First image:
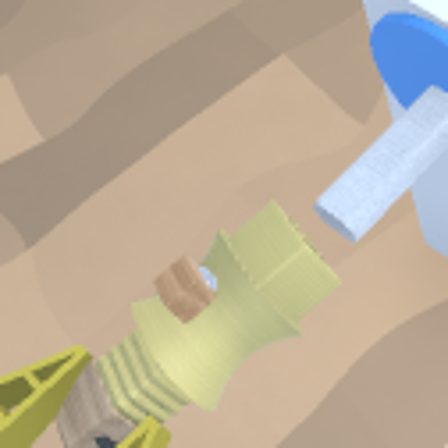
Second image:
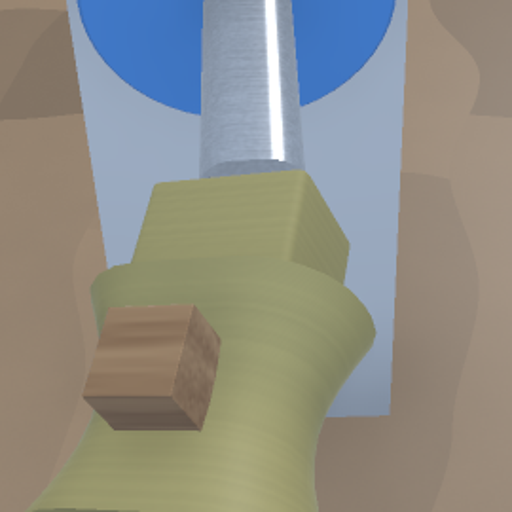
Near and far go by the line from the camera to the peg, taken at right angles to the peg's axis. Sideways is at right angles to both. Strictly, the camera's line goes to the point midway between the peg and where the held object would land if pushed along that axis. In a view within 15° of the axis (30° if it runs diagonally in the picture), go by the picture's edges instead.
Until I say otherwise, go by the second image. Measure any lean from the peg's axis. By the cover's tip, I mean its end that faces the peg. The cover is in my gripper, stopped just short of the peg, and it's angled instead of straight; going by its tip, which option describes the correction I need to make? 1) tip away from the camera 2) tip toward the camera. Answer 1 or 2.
1
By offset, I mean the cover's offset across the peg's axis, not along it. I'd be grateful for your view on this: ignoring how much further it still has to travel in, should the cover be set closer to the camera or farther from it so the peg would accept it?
farther
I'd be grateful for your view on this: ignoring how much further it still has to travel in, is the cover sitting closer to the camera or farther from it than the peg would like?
closer
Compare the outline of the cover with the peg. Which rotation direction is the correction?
Clockwise
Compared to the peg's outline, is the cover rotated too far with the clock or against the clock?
against
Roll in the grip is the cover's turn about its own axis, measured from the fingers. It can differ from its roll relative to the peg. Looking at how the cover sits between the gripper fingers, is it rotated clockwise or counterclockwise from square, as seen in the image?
Counterclockwise
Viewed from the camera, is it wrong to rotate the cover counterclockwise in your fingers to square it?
Yes
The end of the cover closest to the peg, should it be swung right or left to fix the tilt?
It should be swung left.
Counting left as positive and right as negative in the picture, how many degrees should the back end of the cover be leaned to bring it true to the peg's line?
-12°
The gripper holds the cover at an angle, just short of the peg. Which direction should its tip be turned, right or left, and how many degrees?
Left, 12 degrees
